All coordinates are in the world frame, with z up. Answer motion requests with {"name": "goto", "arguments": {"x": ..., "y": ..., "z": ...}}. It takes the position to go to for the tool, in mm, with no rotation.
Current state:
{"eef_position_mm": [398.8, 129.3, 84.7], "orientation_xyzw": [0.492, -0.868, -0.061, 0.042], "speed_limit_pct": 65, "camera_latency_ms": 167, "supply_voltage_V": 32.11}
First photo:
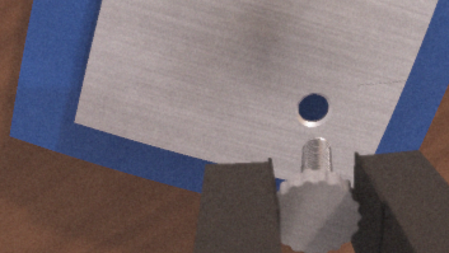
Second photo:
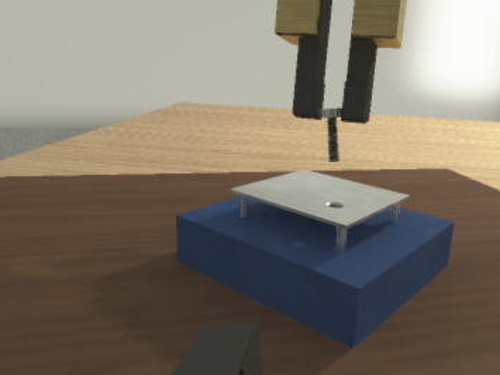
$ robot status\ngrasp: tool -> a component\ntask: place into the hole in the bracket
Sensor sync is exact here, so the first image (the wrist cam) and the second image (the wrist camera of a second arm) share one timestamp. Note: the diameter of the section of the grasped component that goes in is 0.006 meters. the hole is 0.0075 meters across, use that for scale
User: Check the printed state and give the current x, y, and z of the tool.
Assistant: [398.8, 129.3, 84.7]
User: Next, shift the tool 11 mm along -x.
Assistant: {"name": "goto", "arguments": {"x": 387.8, "y": 129.3, "z": 84.7}}
